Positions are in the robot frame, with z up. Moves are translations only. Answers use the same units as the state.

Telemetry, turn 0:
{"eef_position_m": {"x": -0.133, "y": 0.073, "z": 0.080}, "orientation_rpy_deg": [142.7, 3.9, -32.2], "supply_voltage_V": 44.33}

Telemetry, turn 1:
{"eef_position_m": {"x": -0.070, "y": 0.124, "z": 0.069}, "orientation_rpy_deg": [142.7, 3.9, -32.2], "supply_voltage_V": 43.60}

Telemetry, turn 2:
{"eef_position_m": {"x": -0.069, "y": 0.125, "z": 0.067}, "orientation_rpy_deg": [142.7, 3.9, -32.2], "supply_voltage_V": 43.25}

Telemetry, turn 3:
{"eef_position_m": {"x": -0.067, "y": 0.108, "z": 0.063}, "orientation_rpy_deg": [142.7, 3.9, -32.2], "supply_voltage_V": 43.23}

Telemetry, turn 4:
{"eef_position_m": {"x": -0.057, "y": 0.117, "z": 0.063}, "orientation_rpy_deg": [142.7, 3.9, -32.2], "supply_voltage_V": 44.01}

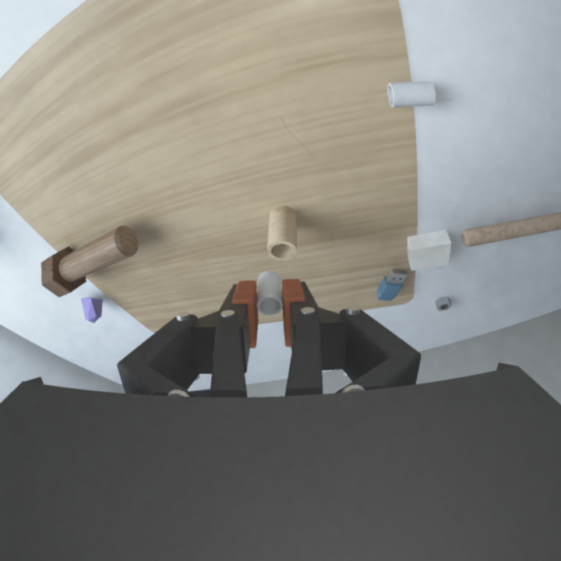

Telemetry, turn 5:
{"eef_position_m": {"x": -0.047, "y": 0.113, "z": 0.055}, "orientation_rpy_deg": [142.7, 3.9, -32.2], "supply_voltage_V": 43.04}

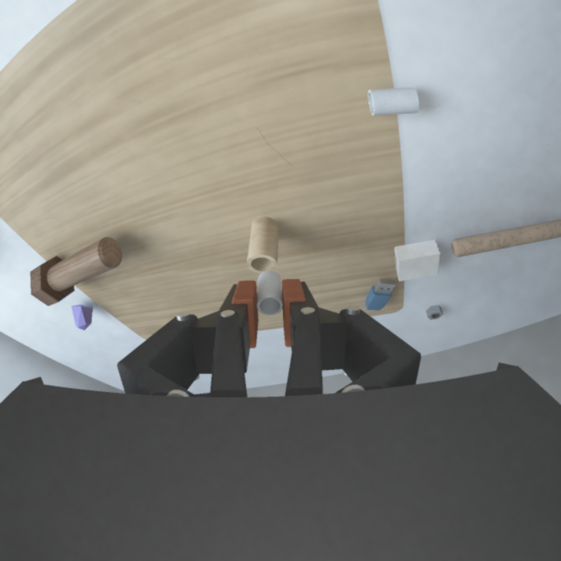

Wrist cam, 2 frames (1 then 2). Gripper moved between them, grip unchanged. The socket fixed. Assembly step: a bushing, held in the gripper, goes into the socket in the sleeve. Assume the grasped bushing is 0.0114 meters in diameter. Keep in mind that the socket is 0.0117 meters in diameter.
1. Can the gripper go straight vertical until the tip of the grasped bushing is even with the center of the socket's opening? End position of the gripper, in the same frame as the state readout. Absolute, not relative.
{"x": -0.047, "y": 0.113, "z": 0.041}
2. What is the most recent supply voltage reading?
43.04 V
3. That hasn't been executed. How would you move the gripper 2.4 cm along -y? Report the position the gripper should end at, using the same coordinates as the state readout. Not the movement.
{"x": -0.047, "y": 0.089, "z": 0.055}
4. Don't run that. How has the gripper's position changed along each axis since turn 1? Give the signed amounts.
{"x": 0.023, "y": -0.011, "z": -0.014}
